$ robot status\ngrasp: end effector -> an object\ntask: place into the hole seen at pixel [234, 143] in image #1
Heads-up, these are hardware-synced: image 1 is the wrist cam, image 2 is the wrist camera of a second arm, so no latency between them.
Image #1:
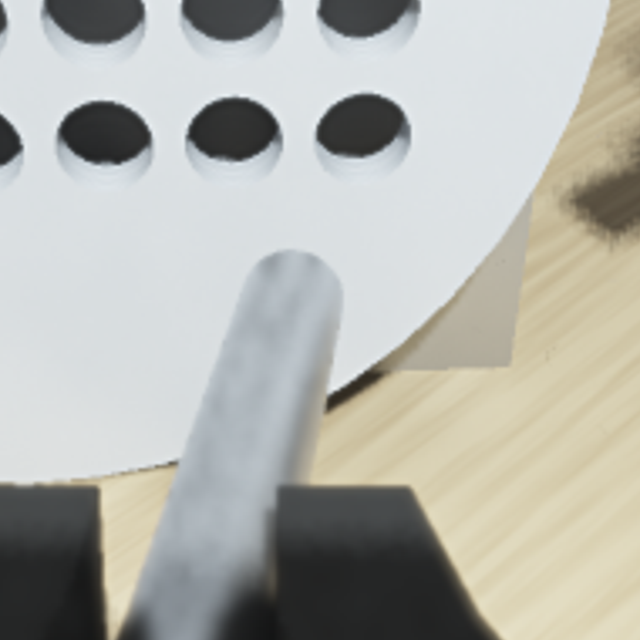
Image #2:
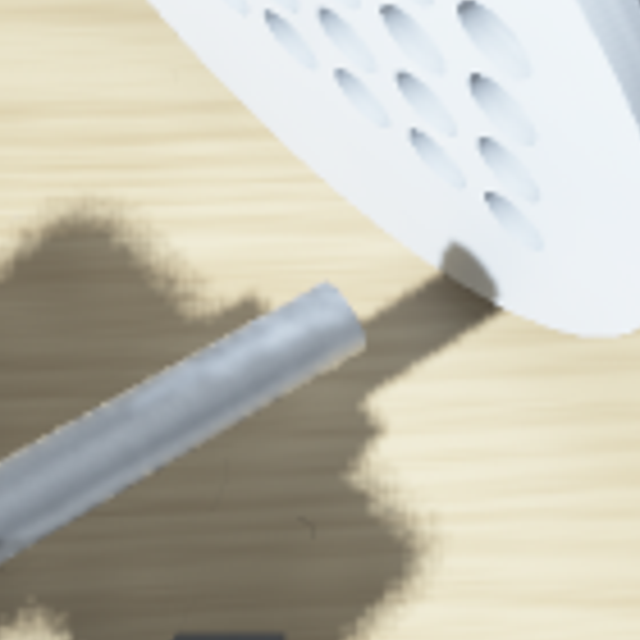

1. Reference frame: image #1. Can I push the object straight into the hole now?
Not yet. Swing the object's rear end 8.7 deg right and 12.2 deg away from the camera, pivoting on its tip. Move the object 4.7 mm left and 6.5 mm towards the camera. Then push it straight in.
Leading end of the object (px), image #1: (292, 299)
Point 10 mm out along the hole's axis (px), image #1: (237, 183)
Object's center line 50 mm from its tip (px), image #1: (232, 520)
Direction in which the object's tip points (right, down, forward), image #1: [0.12, -0.53, 0.84]
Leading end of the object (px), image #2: (343, 316)
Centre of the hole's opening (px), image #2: (437, 159)
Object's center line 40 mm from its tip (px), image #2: (85, 463)
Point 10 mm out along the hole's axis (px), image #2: (388, 203)
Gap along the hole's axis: 25.6 mm
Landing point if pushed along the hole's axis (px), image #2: (466, 199)
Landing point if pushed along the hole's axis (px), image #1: (277, 187)
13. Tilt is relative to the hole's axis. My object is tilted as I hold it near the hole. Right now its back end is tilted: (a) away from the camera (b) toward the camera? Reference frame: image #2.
b
